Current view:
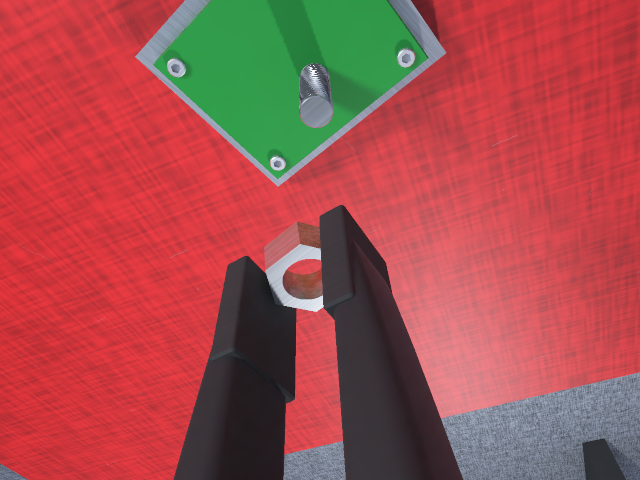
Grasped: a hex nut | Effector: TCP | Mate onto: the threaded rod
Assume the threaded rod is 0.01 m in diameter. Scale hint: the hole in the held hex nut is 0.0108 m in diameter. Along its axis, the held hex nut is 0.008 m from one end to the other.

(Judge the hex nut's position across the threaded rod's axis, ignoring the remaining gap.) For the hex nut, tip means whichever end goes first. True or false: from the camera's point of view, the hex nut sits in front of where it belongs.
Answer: False
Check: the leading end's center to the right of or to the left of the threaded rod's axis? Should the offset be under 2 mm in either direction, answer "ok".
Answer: Left
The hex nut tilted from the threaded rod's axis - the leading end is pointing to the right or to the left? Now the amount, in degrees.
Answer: Left, 5°
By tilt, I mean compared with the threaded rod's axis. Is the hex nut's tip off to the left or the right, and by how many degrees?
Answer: The left, 5°
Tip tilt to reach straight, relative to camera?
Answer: 3° toward the camera.
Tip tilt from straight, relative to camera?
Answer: 3° away from the camera.
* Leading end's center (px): [304, 255]
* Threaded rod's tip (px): [316, 112]
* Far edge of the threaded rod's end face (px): [316, 128]
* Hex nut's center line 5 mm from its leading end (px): [307, 269]
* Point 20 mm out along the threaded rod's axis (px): [318, 145]
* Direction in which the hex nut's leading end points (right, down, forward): [-0.12, -0.57, 0.81]
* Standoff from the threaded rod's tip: 47.6 mm
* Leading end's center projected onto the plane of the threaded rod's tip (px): [304, 152]
